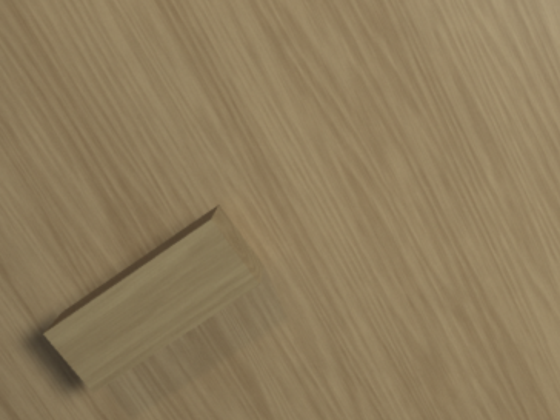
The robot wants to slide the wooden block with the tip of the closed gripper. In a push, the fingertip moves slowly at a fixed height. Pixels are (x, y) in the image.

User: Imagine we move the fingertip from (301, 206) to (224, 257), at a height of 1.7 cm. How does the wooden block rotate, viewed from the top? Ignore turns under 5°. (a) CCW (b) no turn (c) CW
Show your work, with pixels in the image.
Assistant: In the image, it goes mostly left.
The center of mass is at (156, 299). Projected to the push's height, it's at (152, 305).
The push's line passes through the center of mass.
Pushing left, through the center of mass, slides it with almost no turn.
Answer: b
